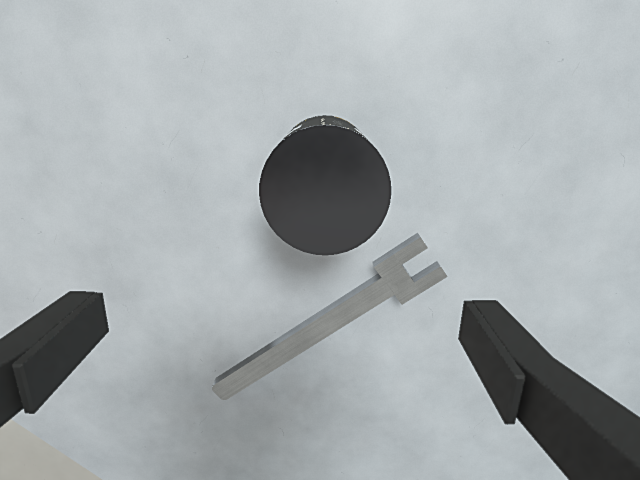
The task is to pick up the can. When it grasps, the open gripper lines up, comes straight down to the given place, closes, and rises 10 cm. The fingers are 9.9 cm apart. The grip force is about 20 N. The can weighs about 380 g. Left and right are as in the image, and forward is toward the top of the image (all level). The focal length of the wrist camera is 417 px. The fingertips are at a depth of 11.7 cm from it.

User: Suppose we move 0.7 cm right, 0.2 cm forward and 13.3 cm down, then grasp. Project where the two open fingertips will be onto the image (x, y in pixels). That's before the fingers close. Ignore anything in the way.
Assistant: (230, 195) and (401, 199)

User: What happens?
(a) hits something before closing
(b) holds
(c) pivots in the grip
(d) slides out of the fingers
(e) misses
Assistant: b
